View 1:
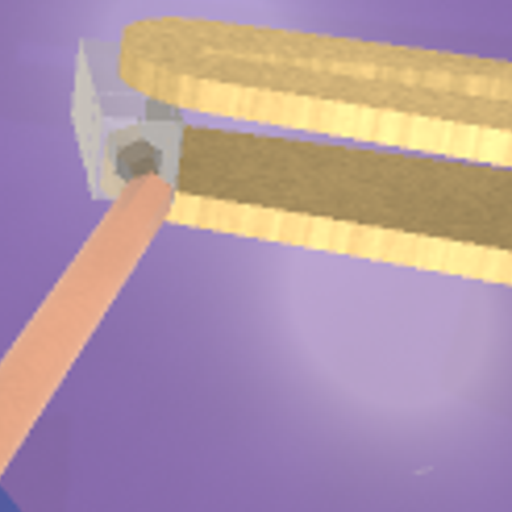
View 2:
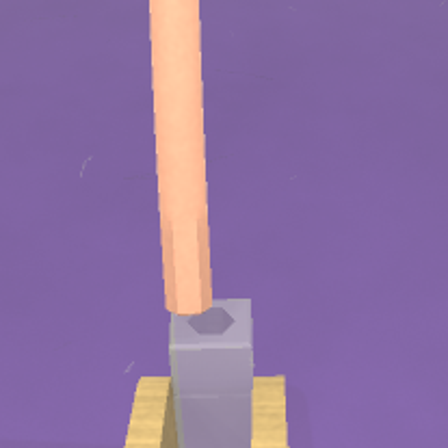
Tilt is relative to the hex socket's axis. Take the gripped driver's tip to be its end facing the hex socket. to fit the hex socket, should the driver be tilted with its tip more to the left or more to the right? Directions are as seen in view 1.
left
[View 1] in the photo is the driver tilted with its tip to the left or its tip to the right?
right
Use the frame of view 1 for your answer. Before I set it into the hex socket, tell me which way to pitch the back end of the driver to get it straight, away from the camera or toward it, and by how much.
Away from the camera by 7.7°
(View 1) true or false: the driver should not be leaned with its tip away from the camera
true
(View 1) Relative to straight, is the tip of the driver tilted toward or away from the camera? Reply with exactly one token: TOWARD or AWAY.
AWAY
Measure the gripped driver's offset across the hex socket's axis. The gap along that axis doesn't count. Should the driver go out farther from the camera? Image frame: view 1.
No
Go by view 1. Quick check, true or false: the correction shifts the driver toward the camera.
True
